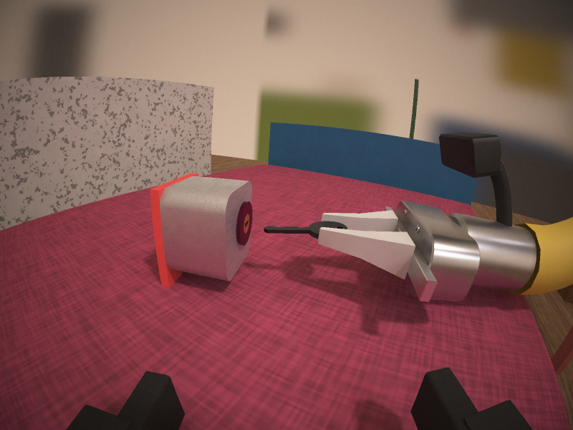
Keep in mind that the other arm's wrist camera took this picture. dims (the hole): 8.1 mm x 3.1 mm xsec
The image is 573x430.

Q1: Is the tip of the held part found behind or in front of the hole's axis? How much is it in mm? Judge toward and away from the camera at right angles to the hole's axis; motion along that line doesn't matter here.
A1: Unclear from this view: somewhere between 5.0 mm in front and 7.0 mm behind. I'd look again from closer, or from another side.

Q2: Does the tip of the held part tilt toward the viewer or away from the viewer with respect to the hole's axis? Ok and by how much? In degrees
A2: 3 deg toward

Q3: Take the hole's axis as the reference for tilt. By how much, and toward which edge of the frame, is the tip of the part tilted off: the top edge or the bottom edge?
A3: 6° toward the bottom edge

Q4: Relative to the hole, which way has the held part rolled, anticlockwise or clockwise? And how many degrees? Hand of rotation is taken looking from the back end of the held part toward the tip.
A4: Can't tell exactly from this view: probably between 6 deg clockwise and 37 deg anticlockwise. I'd look again from closer, or from another side.
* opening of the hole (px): [246, 223]
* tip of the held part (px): [264, 229]
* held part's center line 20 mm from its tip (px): [293, 229]
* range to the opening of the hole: 18.4 cm
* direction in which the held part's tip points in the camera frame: [-1.00, -0.01, 0.06]

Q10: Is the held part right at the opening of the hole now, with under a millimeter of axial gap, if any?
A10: no
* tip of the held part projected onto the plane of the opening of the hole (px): [246, 227]
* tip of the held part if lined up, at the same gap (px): [264, 225]
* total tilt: 7 deg
